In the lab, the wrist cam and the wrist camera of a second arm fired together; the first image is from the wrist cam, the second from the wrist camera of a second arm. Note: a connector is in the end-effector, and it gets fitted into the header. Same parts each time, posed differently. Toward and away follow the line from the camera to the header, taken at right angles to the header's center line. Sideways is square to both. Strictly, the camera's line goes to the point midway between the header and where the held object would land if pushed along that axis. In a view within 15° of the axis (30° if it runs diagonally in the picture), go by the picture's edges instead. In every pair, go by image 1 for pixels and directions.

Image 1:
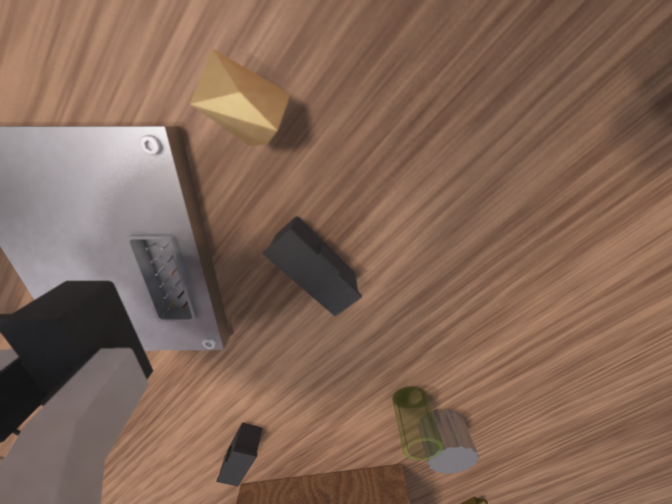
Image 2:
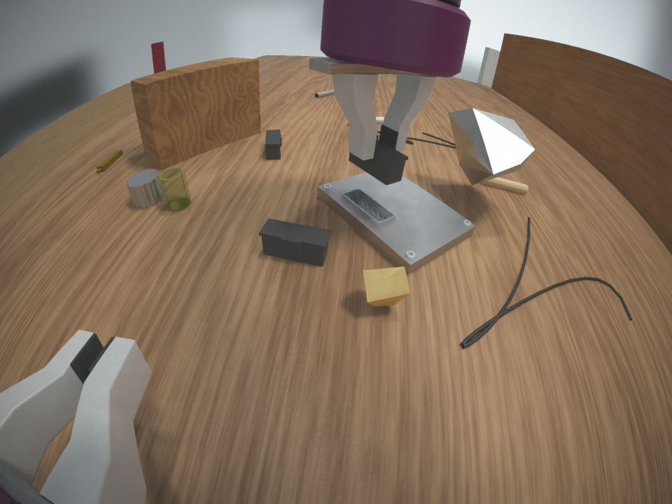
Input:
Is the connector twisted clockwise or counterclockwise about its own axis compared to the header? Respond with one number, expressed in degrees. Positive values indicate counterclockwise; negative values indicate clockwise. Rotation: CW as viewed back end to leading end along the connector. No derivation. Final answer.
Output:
0.0

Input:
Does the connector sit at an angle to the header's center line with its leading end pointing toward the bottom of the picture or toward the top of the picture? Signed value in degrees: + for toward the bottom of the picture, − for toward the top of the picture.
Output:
0.0

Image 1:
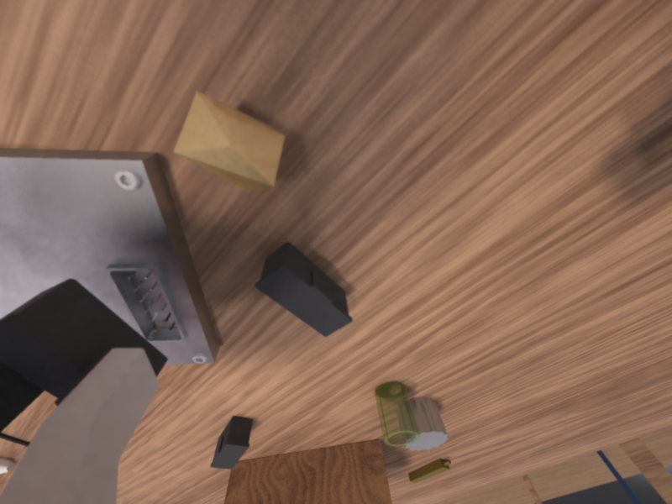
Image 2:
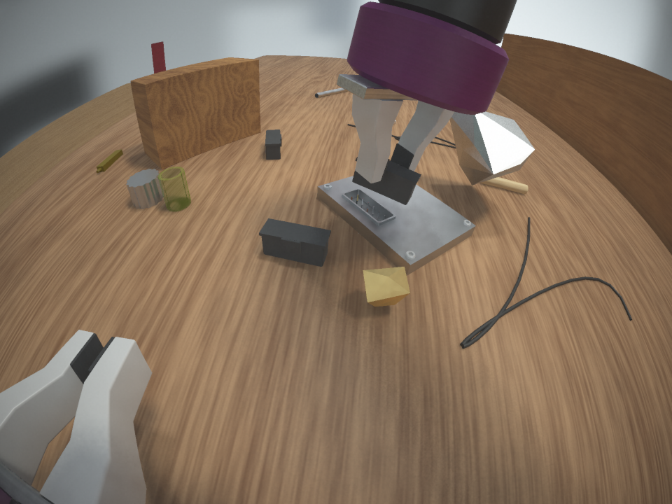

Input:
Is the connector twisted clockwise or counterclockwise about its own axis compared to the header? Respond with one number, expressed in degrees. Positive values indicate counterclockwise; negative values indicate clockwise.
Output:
27.2

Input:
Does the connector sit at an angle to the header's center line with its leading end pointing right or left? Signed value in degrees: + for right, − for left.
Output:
5.9

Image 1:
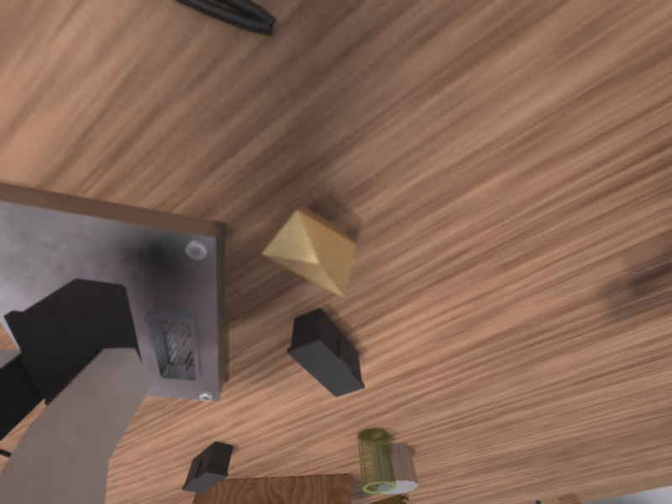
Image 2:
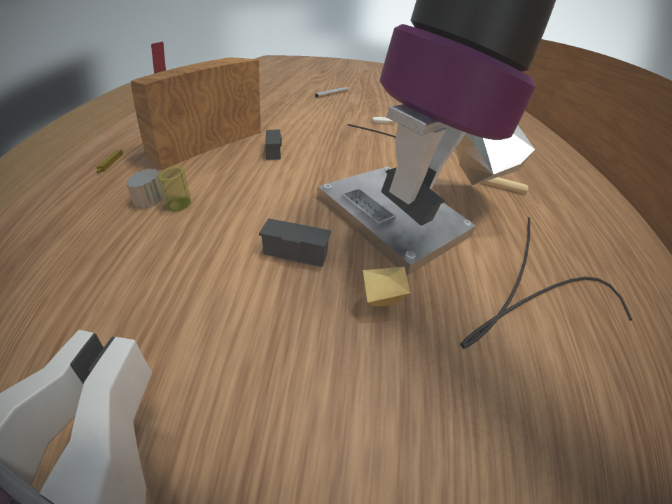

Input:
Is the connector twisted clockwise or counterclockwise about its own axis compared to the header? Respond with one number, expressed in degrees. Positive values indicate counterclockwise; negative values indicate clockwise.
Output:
3.1

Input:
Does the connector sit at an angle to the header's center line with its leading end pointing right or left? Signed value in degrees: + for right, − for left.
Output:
6.1
